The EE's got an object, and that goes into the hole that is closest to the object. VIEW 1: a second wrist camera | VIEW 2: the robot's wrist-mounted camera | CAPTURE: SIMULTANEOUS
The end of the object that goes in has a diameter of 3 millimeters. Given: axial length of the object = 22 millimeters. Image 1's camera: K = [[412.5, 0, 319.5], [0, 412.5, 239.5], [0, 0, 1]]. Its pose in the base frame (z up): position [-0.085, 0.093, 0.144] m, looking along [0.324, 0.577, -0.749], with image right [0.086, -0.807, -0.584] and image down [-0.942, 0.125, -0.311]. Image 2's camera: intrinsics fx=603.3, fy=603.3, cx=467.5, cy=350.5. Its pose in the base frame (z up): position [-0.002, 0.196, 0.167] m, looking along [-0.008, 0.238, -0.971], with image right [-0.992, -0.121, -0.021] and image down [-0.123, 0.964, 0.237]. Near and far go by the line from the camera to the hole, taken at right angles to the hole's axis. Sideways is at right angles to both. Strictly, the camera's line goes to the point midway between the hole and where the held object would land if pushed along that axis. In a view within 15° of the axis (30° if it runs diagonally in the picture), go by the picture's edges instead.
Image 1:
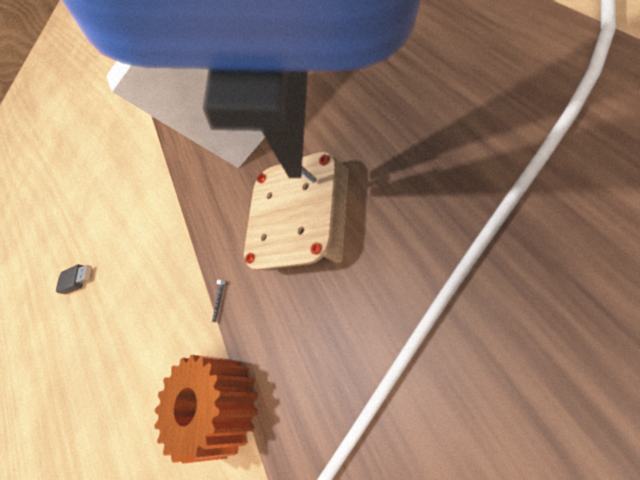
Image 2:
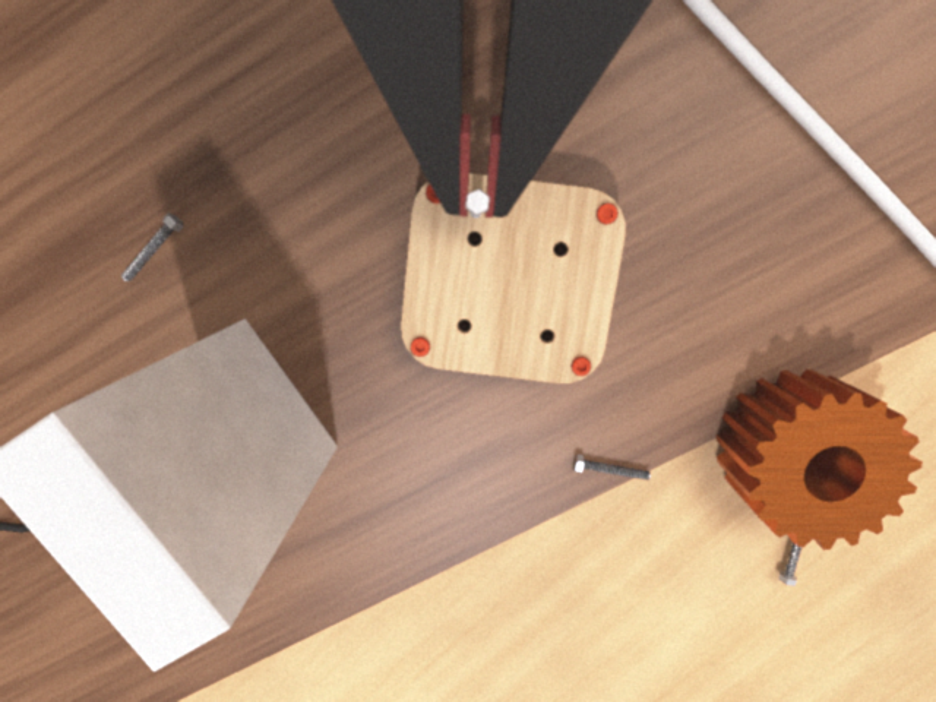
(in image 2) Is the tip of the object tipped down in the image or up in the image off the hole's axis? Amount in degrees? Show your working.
Tip at [475, 212]
20 mm back along its center line: [477, 203]
If it were straight, that would be at [475, 213]
The difference has a component of 10.5 px up in the image
At about 4.86 px/mm, that's 10.5 / 4.86 = 2.2 mm
Its rear end leans asin(2.2 / 20) = 6° that way, so its tip points down in the image
Answer: down, 6 degrees
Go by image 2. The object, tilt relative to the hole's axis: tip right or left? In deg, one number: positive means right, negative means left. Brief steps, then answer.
Tip at [475, 212]
20 mm back along its center line: [477, 203]
If it were straight, that would be at [475, 213]
The difference has a component of 2.3 px right
At about 4.73 px/mm, that's 2.3 / 4.73 = 0.5 mm
Its rear end leans asin(0.5 / 20) = 1° that way, so its tip points left
Answer: -1
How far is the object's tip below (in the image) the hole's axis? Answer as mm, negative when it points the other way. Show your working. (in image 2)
Tip at [475, 212], hole at [474, 239]
Gap along the axis ≈ 2.1 mm
Pushed straight in, it lands at [475, 212]
Its miss has a component of 26.9 px up in the image
Scale that way ≈ 4.11 px/mm
Offset = 26.9 / 4.11 = 6.5 mm
Answer: -6.5
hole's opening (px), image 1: [305, 186]
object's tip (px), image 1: [314, 180]
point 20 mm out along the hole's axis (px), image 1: [276, 167]
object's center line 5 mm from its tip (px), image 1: [308, 175]
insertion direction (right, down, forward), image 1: [0.58, 0.31, 0.75]
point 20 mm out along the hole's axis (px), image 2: [473, 244]
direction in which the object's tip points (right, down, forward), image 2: [0.00, -0.13, 0.99]
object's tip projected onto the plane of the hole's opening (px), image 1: [317, 182]
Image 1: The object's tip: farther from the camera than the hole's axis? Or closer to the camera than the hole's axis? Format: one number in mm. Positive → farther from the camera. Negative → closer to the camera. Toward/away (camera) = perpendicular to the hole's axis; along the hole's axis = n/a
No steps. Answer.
-4.8
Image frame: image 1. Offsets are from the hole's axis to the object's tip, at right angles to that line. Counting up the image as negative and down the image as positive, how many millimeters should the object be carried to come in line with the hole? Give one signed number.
+4.4 mm
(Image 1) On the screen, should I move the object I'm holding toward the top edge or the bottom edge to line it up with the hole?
bottom
